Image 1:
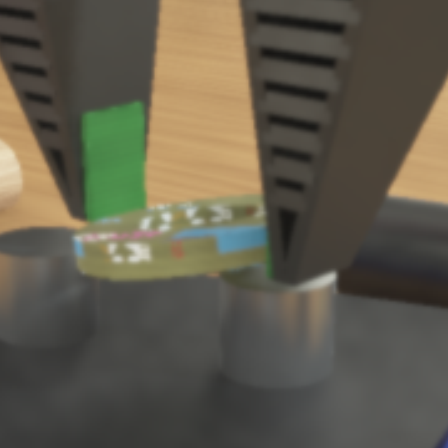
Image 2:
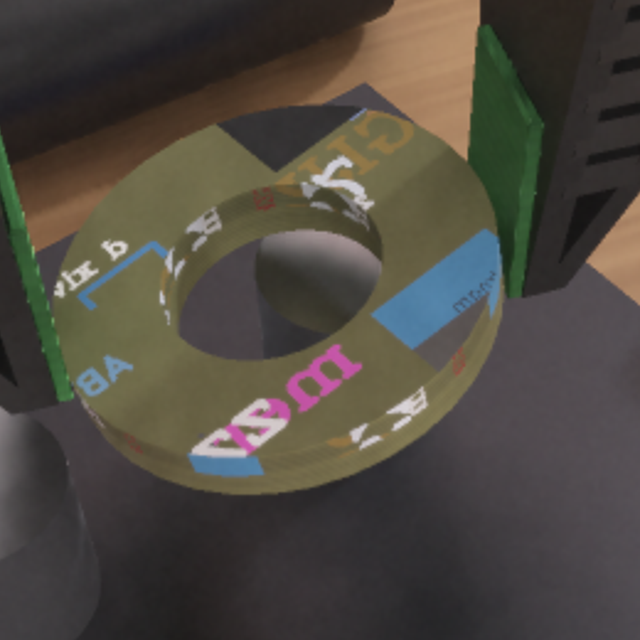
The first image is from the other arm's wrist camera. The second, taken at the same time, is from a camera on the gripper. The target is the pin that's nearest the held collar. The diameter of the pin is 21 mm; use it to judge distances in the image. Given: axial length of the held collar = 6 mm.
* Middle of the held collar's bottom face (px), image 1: (203, 250)
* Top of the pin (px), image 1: (277, 273)
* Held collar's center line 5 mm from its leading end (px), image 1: (199, 223)
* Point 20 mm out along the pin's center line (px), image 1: (279, 164)
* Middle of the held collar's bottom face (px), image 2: (284, 313)
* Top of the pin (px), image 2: (350, 264)
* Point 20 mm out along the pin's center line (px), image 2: (345, 98)
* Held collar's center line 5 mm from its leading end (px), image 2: (272, 277)
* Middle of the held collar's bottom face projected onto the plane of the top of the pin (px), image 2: (286, 343)
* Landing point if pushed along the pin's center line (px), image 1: (203, 272)
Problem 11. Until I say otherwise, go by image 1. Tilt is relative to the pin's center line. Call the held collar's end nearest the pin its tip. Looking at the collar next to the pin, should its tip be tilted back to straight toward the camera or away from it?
Its tip should be tilted back away from the camera.
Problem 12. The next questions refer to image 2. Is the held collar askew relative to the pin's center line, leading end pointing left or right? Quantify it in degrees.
10° right
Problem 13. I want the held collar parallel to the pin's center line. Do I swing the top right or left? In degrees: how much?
10° right
